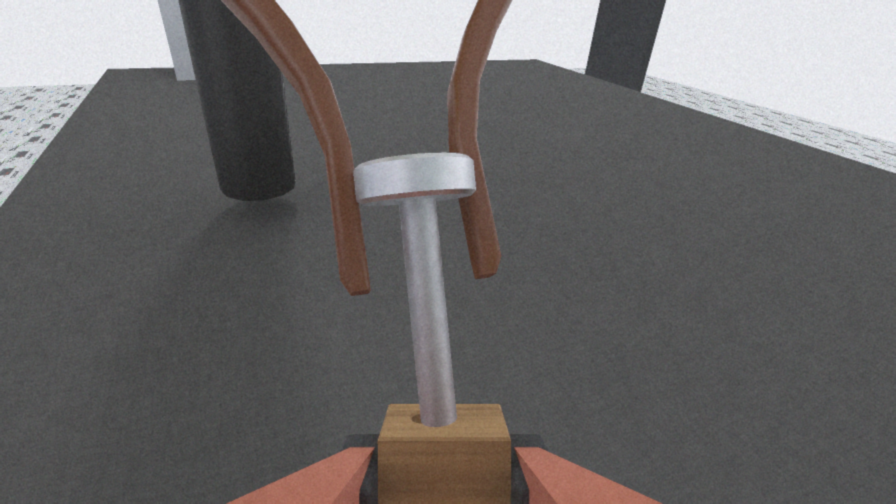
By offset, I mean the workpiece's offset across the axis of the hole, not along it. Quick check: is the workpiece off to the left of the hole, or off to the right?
It's off to the right.

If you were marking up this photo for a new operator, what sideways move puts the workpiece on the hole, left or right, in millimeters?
Left, 2.1 mm

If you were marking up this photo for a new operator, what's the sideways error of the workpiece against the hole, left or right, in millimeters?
Right, 2.1 mm

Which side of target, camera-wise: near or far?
Near.

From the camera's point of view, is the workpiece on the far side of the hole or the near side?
The near side

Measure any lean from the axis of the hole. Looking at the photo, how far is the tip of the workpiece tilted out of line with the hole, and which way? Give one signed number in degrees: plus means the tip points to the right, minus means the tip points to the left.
6°

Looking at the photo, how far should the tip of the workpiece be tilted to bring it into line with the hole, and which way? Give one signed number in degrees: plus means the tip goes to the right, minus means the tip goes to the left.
-6°
